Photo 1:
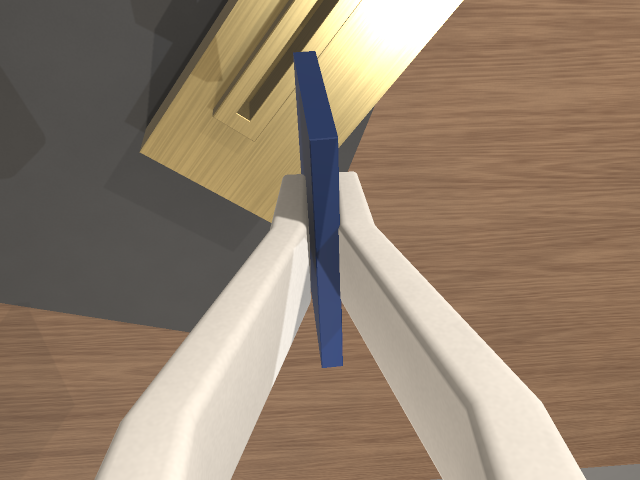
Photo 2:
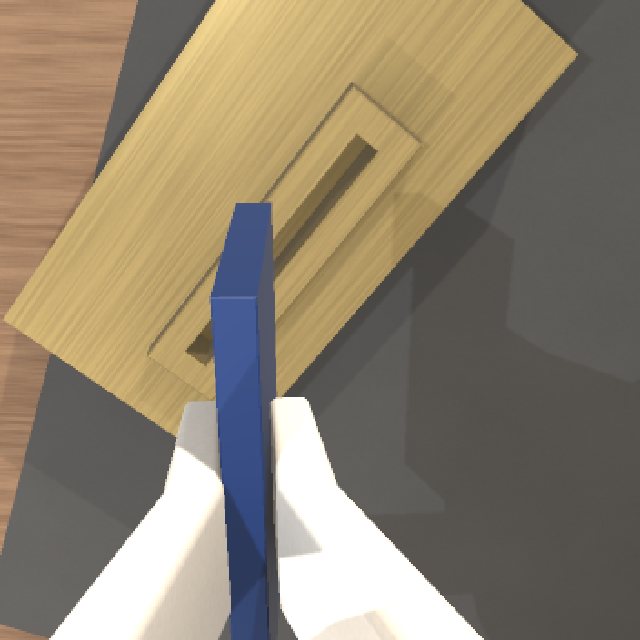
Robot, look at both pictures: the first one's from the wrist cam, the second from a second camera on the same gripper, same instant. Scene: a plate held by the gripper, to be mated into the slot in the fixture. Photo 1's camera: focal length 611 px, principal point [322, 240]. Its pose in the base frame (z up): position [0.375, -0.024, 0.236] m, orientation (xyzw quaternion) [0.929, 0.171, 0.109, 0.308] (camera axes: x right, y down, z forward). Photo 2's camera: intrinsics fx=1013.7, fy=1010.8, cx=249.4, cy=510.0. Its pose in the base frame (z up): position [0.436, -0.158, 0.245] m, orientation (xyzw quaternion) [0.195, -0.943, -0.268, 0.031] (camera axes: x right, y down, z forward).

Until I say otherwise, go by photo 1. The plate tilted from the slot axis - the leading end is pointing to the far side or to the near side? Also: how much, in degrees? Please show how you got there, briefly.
If it were straight, the plate would be seen about 31° from end-on
It's seen about 32° from end-on
Its rear end leans 32 - 31 = 1° to the far side, so its leading end points to the near side
Answer: Near side, 1°
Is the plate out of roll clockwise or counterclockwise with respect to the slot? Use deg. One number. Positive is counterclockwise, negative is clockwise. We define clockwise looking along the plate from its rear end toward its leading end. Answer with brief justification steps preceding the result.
Across its leading end, its midline runs from [300, 168] to [320, 166]
Matched to the slot, that would run from [302, 162] to [318, 171]
So it's rolled about 39° counterclockwise
Answer: 39
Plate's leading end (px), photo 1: [310, 167]
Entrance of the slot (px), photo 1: [290, 51]
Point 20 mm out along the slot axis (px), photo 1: [294, 74]
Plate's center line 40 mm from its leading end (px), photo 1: [328, 270]
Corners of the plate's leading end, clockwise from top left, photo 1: [293, 52], [315, 50], [324, 257], [306, 258]
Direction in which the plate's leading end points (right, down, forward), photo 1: [-0.11, -0.62, 0.78]
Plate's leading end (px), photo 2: [260, 400]
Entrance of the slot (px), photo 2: [276, 257]
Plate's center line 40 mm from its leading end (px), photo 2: [245, 539]
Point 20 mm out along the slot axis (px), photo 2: [273, 287]
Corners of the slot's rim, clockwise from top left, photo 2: [356, 134], [378, 151], [205, 366], [185, 352]
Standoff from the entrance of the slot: 76.5 mm
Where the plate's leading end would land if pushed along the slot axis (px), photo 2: [273, 252]
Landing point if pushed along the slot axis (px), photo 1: [292, 55]
